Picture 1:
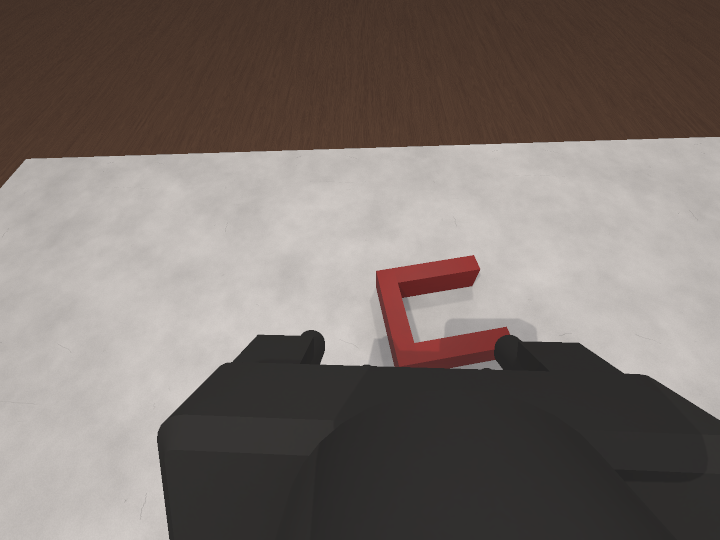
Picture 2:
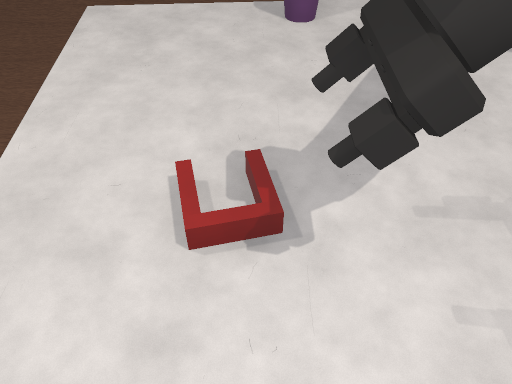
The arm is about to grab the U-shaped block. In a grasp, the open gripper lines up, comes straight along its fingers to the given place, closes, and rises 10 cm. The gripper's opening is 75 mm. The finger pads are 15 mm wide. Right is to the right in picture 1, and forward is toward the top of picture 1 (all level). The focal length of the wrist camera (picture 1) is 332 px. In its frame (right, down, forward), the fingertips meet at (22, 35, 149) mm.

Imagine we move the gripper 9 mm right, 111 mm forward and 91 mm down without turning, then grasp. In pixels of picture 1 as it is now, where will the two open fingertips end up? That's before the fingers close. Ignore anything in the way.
(355, 262) and (443, 263)

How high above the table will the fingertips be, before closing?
37 mm

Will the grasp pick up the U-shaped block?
No.

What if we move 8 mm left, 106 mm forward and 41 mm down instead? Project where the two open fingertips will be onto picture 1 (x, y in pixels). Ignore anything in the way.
(330, 227) and (433, 228)

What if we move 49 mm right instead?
(434, 343) and (607, 347)

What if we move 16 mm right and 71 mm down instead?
(363, 386) and (485, 390)

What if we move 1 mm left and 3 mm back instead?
(322, 350) and (492, 355)

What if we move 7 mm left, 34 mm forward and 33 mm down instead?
(323, 311) and (451, 314)

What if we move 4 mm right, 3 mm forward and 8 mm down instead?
(336, 345) and (496, 350)

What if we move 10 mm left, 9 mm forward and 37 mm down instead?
(316, 354) and (450, 358)

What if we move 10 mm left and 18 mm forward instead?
(306, 310) and (463, 313)
